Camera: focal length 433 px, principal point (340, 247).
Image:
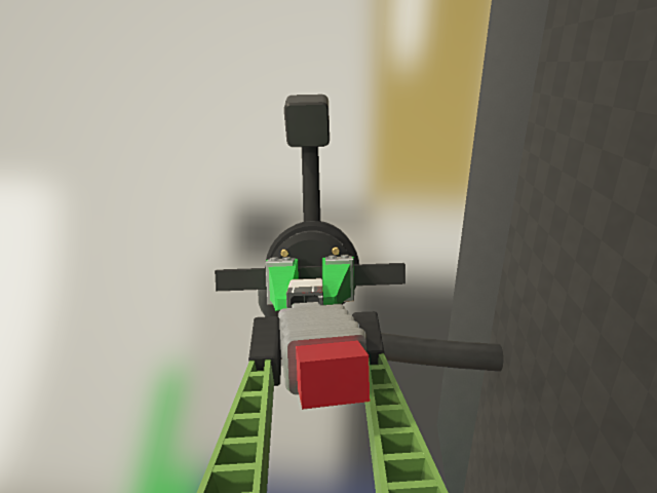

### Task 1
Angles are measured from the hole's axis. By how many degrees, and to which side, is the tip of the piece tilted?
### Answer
7° to the left
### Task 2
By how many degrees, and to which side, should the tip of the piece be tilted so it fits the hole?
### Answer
7° to the right
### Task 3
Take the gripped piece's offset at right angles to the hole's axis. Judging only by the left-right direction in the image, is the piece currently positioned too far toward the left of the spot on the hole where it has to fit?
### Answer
No
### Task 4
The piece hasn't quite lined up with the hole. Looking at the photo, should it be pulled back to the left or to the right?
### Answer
It should be pulled back to the left.
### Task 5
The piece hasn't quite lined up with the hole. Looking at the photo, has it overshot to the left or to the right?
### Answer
It has overshot to the right.
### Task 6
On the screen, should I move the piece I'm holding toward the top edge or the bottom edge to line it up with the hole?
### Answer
bottom
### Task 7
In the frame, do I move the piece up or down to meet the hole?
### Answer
down
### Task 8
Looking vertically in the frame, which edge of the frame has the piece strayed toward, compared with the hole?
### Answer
The top edge
